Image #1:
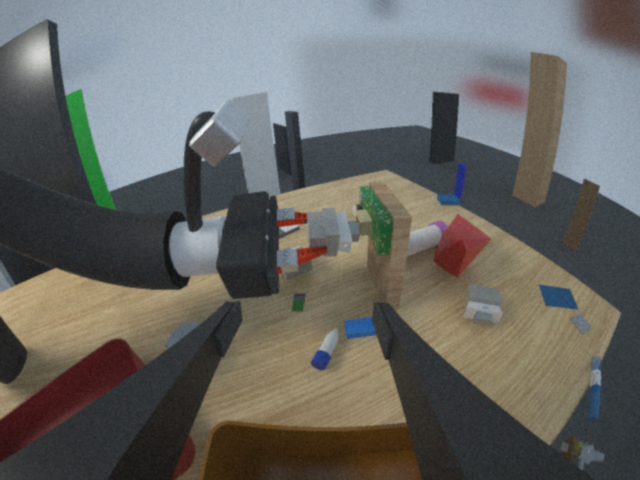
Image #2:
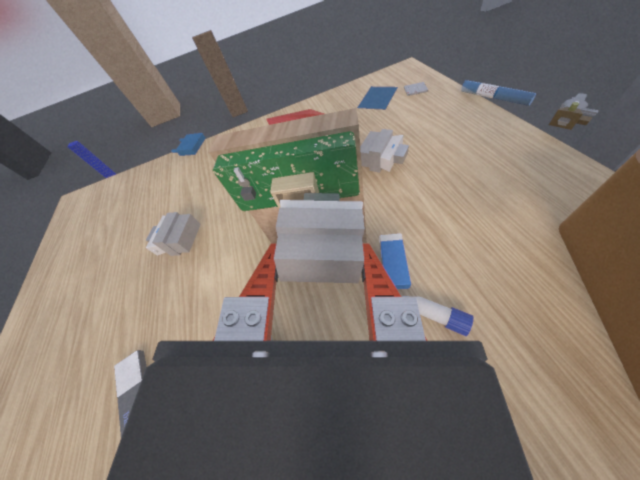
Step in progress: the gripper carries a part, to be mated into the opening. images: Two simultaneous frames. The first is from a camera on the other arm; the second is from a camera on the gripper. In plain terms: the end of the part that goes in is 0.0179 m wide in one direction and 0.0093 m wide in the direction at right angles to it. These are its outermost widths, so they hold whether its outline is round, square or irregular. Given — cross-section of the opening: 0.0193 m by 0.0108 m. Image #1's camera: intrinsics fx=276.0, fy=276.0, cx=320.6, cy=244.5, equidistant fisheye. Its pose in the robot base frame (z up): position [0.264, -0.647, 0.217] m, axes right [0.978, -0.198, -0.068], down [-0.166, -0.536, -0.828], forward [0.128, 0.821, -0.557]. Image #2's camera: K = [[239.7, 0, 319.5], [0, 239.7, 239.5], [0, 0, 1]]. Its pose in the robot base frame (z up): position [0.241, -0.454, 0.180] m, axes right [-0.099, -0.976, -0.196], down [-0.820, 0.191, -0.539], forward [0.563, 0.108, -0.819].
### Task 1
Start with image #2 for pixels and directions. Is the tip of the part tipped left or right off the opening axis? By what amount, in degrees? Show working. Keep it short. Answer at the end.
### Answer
Tip at (321, 199)
30 mm back along its center line: (320, 244)
If it were straight, that would be at (321, 248)
The difference has a component of 2.4 px left
At about 2.19 px/mm, that's 2.4 / 2.19 = 1.1 mm
Its back end leans asin(1.1 / 30) = 2° that way, so its tip points right
Final answer: Right, 2 degrees

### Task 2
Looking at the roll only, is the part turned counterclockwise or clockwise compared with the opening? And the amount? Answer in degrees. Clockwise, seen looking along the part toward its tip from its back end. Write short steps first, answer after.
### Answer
Across its tip, its midline runs from (305, 199) to (337, 200)
Matched to the opening, that would run from (306, 201) to (337, 197)
So it's rolled about 11° clockwise
Final answer: Clockwise, 11 degrees

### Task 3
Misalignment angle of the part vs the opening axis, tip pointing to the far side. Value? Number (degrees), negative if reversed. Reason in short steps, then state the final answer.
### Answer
If it were straight, the part would be seen about 47° from end-on
It's seen about 42° from end-on
Its back end leans 47 - 42 = 5° to the near side, so its tip points to the far side
Final answer: +5

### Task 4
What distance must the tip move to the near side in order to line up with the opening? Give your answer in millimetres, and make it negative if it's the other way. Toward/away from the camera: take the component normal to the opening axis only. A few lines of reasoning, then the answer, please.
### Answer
Image #2: tip at (321, 199), opening at (295, 198)
Image #1: tip at (357, 231), opening at (358, 222)
Let g be the gap along the axis, d the offset away from image #2's camera, and s the offset to the right in image #2
s ≈ 14.1 mm
In image #2 it looks -0.8 mm out along the axis: 0.73 g + 0.68 d - 0.05 s = -0.8
In image #1 it looks 1.0 mm out along the axis: 0.98 g + 0.13 d - 0.13 s = 1.0
Solving: g = 3.4 mm, d = -3.8 mm
Final answer: -3.8
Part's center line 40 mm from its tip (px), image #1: (313, 231)
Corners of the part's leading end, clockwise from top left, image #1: (356, 221), (360, 233), (358, 241), (355, 228)
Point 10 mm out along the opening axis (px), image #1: (347, 224)
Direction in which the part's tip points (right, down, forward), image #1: [1.00, -0.02, 0.09]
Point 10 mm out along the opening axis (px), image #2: (294, 212)
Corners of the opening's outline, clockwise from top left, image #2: (275, 194), (310, 189), (314, 203), (281, 207)
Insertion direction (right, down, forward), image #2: [0.00, -0.84, 0.55]
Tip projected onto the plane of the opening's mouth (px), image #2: (321, 195)
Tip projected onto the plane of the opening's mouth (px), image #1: (361, 230)

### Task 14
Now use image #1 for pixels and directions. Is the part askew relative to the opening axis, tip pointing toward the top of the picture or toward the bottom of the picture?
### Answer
Down

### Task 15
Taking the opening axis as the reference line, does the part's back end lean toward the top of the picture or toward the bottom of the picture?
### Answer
Up

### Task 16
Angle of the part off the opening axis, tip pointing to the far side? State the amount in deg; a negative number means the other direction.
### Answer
+3
